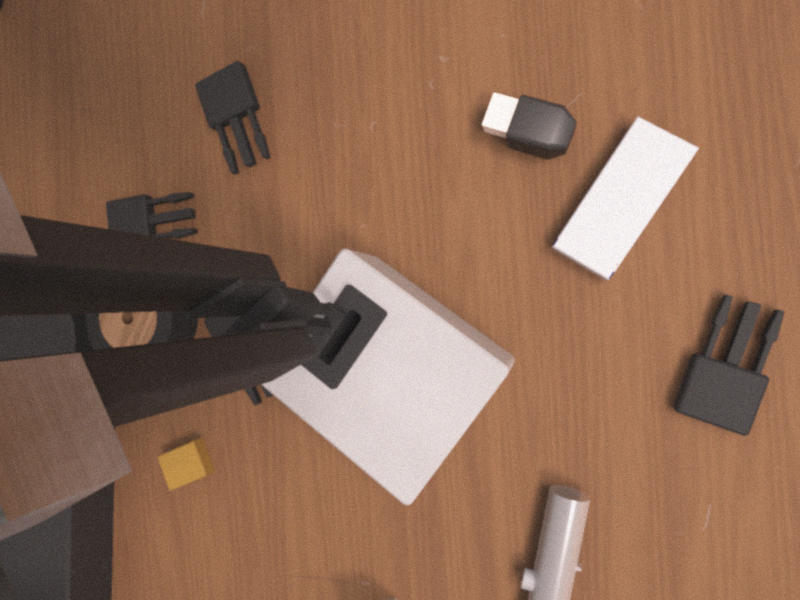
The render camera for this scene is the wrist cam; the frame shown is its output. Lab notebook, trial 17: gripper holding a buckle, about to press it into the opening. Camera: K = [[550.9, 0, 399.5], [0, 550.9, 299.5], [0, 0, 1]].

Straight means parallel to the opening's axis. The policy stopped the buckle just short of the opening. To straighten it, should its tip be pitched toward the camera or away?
Its tip should be pitched away from the camera.

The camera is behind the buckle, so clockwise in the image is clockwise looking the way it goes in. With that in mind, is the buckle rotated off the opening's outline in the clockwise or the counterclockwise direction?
It's rotated off in the clockwise direction.

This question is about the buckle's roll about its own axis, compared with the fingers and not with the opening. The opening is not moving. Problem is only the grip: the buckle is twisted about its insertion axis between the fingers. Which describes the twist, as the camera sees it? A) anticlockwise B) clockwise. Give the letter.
A

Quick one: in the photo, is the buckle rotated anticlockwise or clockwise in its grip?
It's rotated anticlockwise in its grip.

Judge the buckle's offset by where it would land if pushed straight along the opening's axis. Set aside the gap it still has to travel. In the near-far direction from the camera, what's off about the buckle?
It's too far from the camera.

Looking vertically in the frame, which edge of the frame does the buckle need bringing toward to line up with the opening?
The bottom edge

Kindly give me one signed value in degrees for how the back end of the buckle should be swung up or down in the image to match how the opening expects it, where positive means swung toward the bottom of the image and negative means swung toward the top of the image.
+6°
